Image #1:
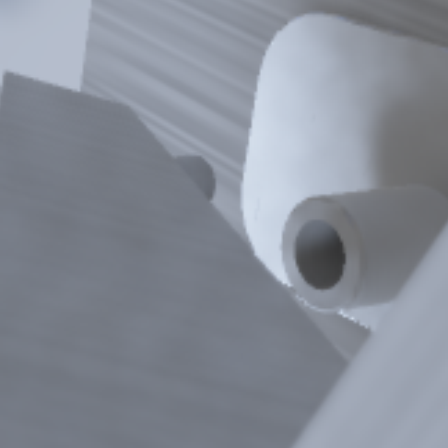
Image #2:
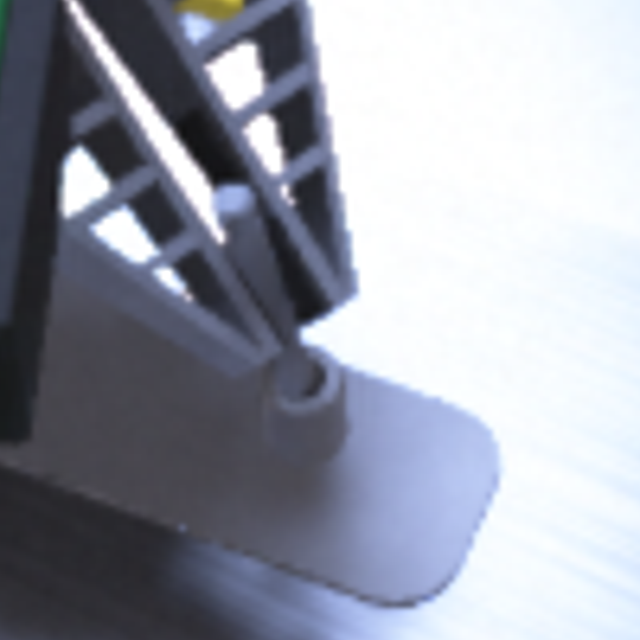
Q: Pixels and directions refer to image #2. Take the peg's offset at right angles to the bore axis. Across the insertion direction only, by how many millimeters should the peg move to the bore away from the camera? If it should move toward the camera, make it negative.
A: +8 mm

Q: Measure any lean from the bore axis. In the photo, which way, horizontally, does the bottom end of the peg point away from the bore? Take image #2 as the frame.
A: Right

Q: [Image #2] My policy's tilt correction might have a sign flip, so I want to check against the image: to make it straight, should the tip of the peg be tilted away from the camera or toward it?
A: The tip should be tilted away from the camera.

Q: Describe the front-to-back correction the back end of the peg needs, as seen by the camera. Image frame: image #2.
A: Leaning toward the camera
